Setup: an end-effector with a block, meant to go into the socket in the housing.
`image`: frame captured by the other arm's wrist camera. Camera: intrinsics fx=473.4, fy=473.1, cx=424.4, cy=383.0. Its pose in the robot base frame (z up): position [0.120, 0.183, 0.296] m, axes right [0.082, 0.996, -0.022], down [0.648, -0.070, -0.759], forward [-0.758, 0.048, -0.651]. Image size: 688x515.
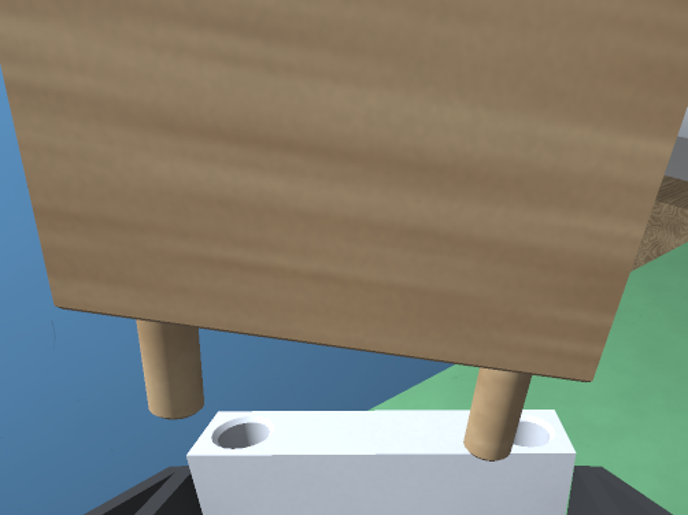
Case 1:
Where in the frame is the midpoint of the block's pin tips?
(334, 429)
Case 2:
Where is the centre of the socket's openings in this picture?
(384, 430)
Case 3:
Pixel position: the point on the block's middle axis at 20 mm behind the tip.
(345, 266)
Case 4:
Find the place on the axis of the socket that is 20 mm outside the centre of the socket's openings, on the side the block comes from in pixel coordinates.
(378, 282)
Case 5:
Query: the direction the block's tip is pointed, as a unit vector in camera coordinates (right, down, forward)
[-0.14, 0.88, 0.45]
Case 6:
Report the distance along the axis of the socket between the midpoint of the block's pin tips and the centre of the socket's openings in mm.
3.2 mm
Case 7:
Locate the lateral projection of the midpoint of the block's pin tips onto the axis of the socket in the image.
(383, 410)
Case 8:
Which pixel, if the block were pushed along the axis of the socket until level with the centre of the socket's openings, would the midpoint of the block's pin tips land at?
(336, 451)
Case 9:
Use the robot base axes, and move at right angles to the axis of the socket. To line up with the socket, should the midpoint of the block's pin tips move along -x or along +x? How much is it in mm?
4.0 mm -x
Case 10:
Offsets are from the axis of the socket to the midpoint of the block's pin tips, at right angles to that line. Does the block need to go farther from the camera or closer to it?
Farther from the camera, by 3.6 mm.
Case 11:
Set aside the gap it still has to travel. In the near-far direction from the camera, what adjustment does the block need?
Move it farther from the camera.
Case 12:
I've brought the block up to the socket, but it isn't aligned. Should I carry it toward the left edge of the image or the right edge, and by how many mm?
The right edge, 6.3 mm
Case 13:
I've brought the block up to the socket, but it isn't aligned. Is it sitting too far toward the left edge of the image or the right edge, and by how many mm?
The left edge, 6.3 mm
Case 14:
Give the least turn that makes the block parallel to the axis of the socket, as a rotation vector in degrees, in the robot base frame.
[8, 0, 2]
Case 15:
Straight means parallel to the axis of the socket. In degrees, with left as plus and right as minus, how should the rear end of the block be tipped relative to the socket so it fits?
+8°
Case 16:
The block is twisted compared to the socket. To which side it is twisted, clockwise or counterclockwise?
Clockwise
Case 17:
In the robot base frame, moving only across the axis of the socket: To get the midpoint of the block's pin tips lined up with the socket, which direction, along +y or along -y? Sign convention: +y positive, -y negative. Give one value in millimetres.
6.0
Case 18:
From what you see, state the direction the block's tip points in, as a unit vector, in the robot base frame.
[0.21, -0.18, -0.96]
